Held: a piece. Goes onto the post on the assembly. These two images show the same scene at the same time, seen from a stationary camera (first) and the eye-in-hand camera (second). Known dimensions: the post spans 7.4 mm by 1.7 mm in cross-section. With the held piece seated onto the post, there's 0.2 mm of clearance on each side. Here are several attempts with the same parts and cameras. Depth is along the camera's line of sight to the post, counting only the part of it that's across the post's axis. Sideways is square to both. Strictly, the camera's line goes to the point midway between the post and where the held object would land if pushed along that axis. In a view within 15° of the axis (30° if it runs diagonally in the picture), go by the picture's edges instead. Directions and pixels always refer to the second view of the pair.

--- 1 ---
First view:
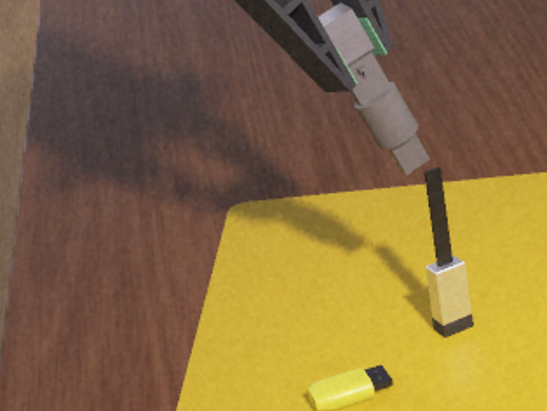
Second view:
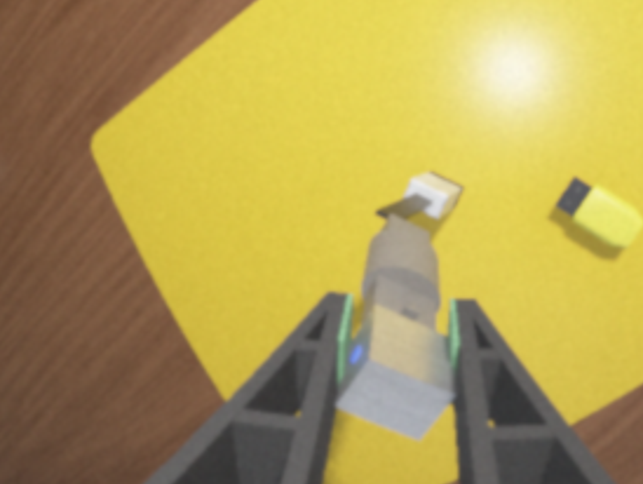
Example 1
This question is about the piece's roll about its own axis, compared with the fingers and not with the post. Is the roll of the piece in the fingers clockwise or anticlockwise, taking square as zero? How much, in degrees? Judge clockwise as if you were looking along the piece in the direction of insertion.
clockwise, 26°

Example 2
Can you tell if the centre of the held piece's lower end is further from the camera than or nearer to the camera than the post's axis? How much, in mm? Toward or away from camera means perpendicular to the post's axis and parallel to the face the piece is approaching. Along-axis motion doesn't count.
nearer, 4 mm

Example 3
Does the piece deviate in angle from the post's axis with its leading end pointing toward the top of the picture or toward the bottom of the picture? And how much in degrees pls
up, 19°
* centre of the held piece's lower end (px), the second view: x=404, y=232

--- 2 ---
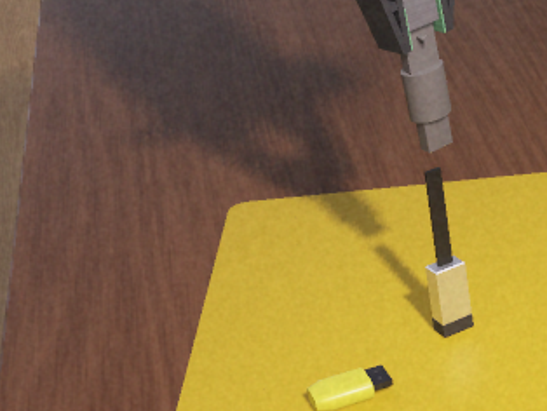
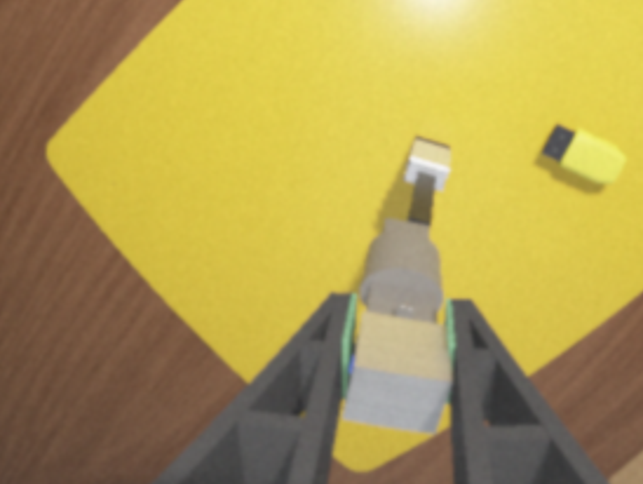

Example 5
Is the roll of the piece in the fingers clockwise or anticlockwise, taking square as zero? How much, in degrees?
clockwise, 9°

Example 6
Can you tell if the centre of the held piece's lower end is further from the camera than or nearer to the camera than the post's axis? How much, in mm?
nearer, 1 mm

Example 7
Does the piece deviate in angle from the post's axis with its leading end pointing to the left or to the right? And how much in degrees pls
left, 3°
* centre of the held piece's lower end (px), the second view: x=404, y=232

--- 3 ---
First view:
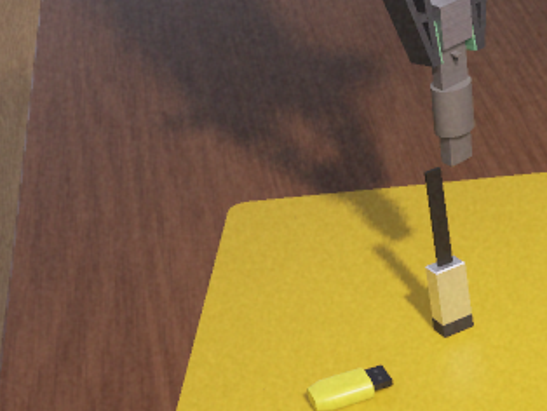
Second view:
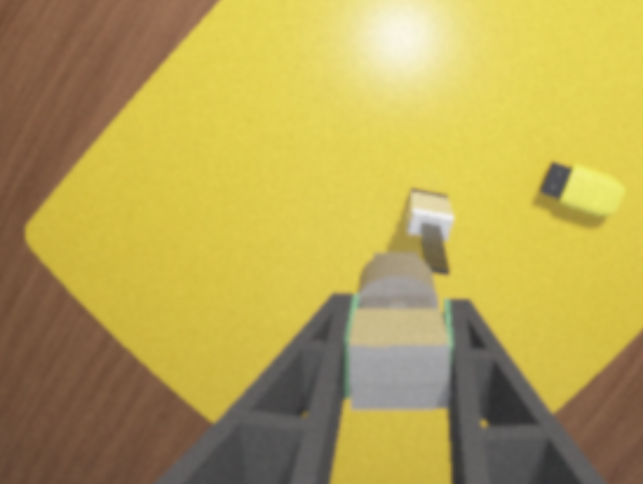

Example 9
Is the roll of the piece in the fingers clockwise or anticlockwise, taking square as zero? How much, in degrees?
anticlockwise, 3°

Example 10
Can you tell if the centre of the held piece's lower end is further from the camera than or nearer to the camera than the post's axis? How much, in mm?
nearer, 4 mm

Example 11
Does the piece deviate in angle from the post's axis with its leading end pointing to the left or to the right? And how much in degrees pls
left, 1°
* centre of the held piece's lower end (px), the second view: x=395, y=263

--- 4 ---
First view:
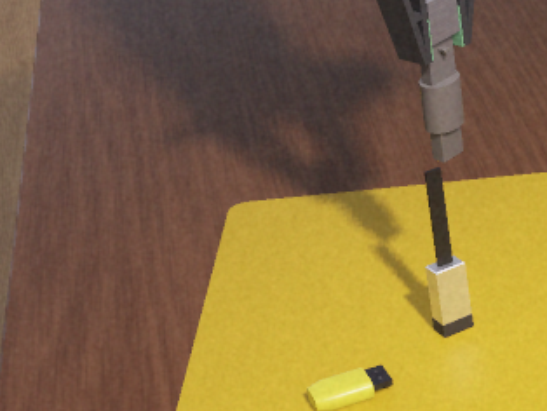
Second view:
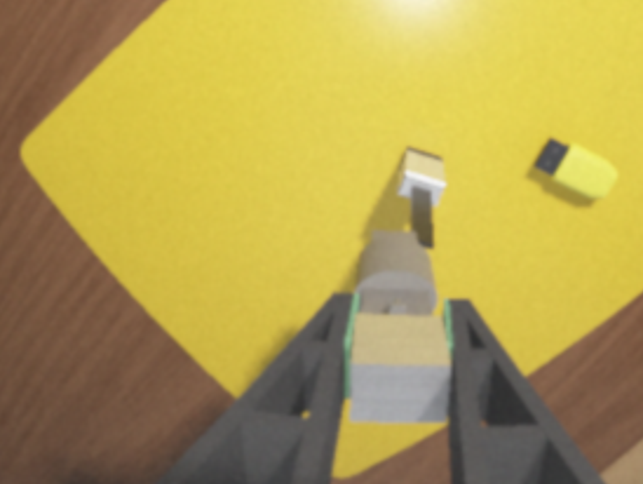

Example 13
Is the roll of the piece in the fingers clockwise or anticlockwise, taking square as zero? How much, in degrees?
0°

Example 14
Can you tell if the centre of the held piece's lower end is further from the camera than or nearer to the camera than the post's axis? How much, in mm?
nearer, 3 mm

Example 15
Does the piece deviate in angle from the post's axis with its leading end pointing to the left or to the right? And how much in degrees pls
left, 3°
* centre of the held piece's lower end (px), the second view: x=393, y=241

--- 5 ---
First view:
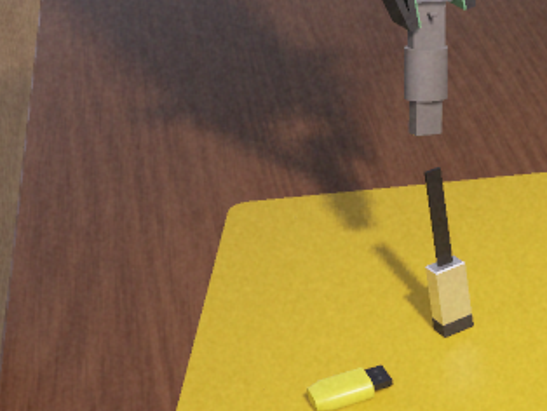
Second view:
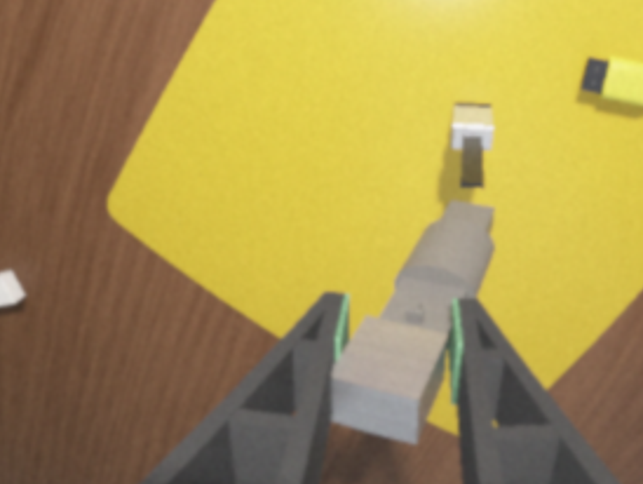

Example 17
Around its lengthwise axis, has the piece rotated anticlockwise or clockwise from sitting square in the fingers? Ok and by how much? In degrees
anticlockwise, 1°

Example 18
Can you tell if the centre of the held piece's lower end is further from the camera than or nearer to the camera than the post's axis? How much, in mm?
further, 2 mm

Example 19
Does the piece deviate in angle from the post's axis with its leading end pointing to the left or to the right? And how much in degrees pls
right, 13°
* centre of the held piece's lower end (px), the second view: x=471, y=213

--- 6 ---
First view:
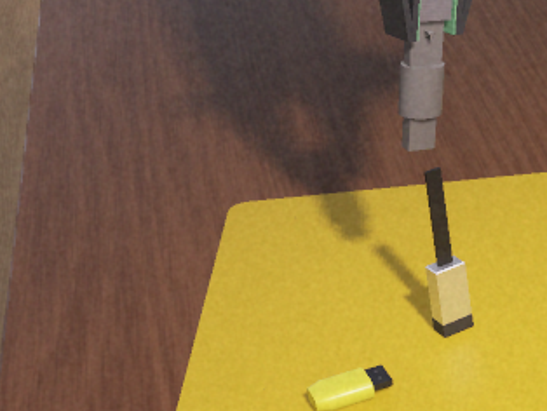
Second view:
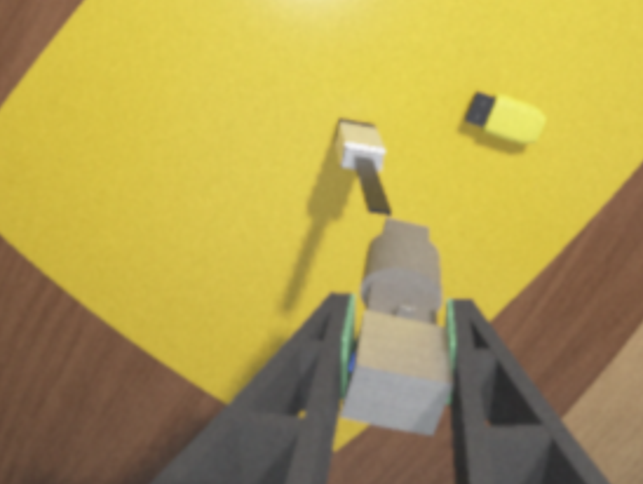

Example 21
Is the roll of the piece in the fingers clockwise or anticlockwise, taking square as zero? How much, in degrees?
clockwise, 12°

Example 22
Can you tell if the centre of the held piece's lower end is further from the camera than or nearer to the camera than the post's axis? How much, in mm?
further, 3 mm

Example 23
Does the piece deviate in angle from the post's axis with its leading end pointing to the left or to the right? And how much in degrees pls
right, 10°
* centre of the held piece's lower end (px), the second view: x=404, y=232
